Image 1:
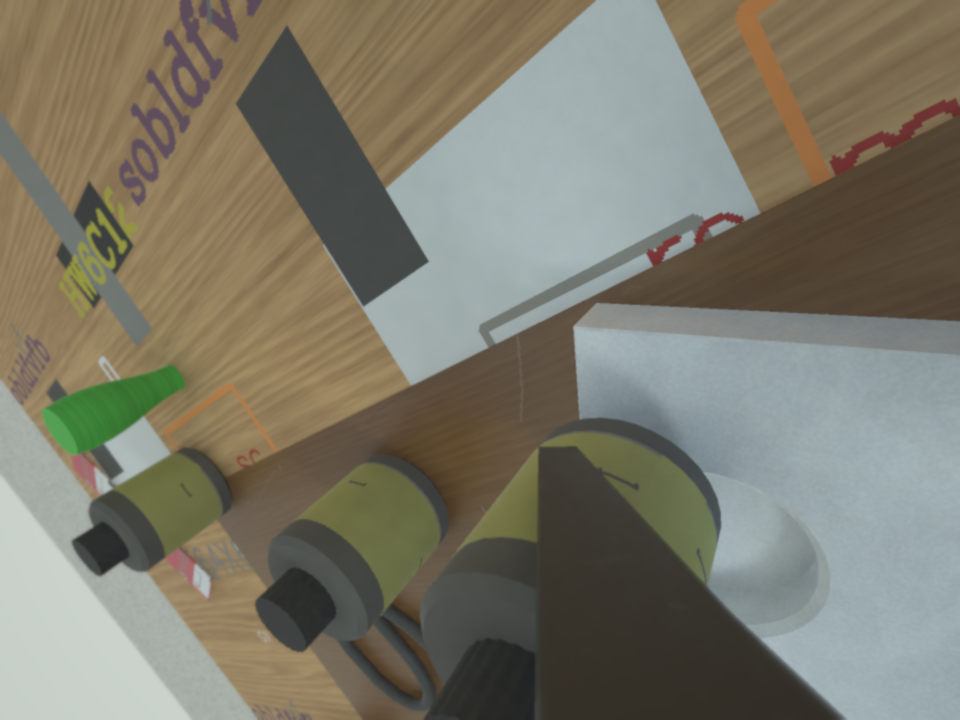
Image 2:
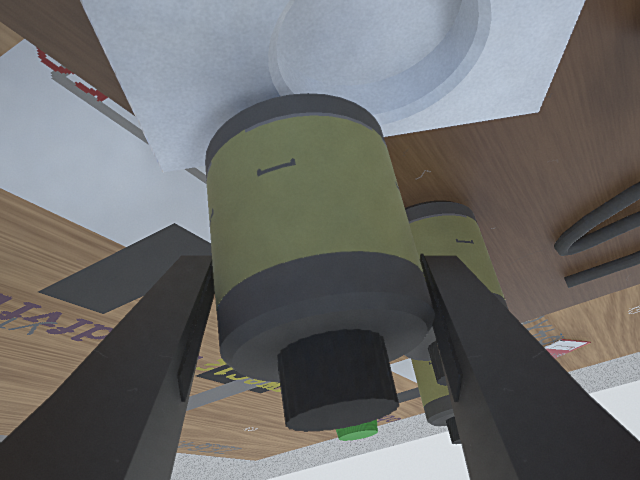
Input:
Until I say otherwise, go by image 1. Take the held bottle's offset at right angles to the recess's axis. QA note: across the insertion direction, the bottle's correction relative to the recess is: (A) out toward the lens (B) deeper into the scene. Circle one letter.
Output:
B
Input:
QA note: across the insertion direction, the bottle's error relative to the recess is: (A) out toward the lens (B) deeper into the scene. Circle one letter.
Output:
A
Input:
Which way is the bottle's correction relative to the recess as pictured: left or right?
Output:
Right
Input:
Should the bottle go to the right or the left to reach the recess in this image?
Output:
The right
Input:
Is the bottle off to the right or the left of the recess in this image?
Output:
The left
